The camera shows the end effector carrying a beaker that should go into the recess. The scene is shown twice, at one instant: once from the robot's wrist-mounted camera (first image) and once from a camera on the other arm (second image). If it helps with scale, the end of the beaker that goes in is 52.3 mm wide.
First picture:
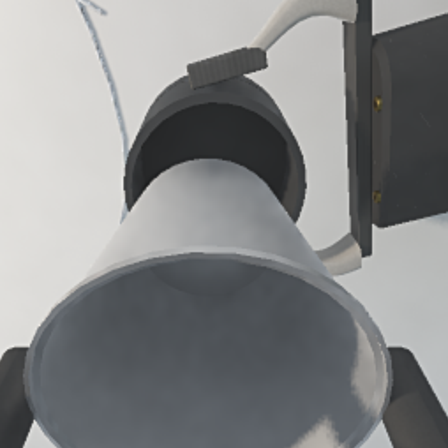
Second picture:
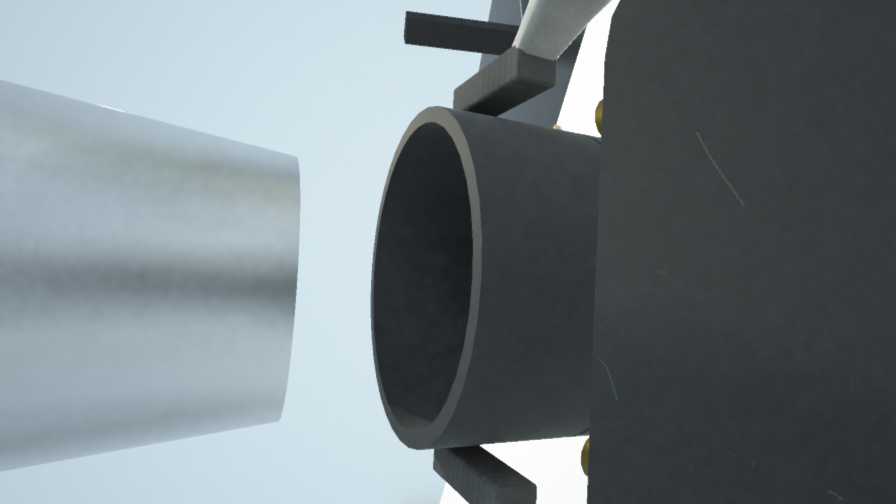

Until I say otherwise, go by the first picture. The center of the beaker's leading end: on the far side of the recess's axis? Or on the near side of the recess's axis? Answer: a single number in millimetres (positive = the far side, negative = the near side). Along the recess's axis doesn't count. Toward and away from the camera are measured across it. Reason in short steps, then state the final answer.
The first picture: leading end at (208, 235), recess at (214, 194)
The second picture: leading end at (284, 285), recess at (409, 274)
Let g be the gap along the axis, d the offset away from the first picture's camera, and s the offset to the right in the first picture
s ≈ -2.7 mm
In the first picture it looks 13.5 mm out along the axis: 0.37 g + 0.93 d + 0.02 s = 13.5
In the second picture it looks 25.0 mm out along the axis: 0.95 g + 0.07 d - 0.29 s = 25.0
Solving: g = 25.2 mm, d = 4.6 mm
Answer: +4.6
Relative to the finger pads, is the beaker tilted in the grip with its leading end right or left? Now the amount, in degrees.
0°
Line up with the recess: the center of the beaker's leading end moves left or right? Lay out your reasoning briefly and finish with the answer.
Leading end at (208, 235), recess at (214, 194)
Gap along the axis ≈ 25.1 mm
Pushed straight in, it lands at (208, 205)
Its miss has a component of 7.0 px left
Scale that way ≈ 2.55 px/mm
Offset = 7.0 / 2.55 = 2.7 mm
Answer: Right
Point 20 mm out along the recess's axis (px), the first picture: (215, 216)
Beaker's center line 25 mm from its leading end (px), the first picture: (208, 273)
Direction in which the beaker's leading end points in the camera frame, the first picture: [0.00, -0.64, 0.77]
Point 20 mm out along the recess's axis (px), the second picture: (314, 268)
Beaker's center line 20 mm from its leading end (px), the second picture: (173, 281)
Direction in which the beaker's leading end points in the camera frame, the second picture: [0.93, 0.07, 0.37]
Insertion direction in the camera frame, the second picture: [0.93, 0.07, 0.37]
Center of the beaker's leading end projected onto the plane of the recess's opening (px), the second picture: (403, 290)
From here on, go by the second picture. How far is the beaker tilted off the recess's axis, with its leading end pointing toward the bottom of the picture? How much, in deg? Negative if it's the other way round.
0
